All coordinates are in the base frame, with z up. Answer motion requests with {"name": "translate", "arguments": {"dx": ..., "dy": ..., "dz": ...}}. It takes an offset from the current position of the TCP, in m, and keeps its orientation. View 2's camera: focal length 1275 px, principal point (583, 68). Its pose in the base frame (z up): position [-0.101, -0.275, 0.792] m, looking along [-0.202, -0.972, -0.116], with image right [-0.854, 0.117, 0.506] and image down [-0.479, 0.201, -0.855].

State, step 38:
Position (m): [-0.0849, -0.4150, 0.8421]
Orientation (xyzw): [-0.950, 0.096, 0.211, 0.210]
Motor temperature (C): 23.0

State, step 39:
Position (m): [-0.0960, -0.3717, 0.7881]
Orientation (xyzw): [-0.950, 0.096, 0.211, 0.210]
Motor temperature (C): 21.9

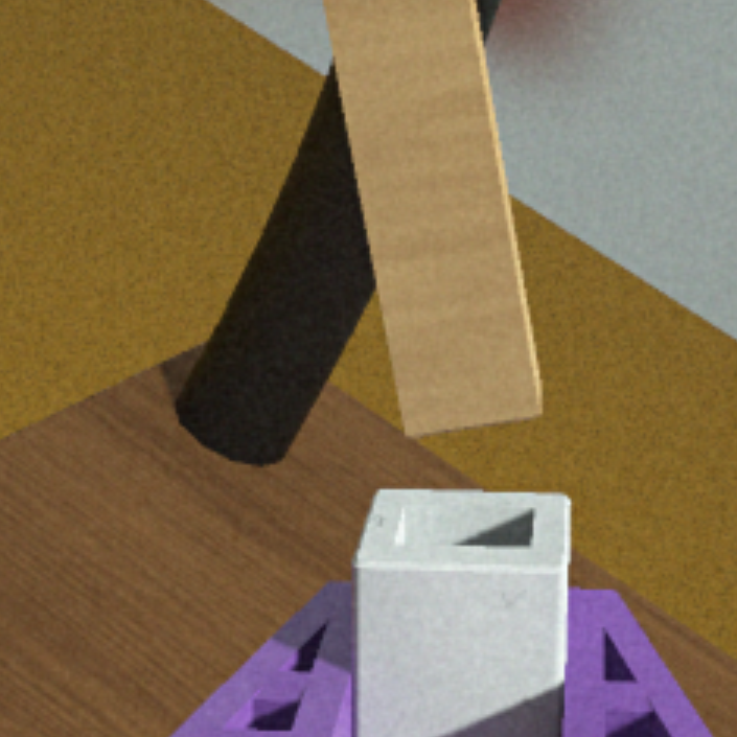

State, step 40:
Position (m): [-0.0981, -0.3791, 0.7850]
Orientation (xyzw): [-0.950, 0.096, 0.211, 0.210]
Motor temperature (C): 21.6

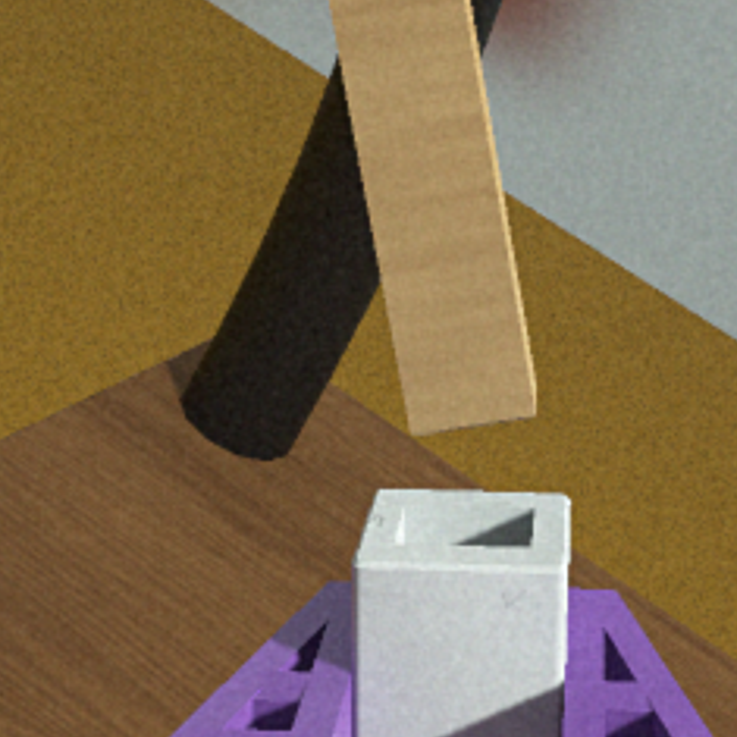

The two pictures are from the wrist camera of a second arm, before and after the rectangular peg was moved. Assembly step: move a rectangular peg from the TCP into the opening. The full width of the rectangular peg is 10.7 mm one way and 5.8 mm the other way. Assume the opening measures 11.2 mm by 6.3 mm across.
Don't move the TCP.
{"name": "translate", "arguments": {"dx": 0.0000, "dy": 0.0000, "dz": 0.0000}}
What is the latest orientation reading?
[-0.950, 0.096, 0.211, 0.210]
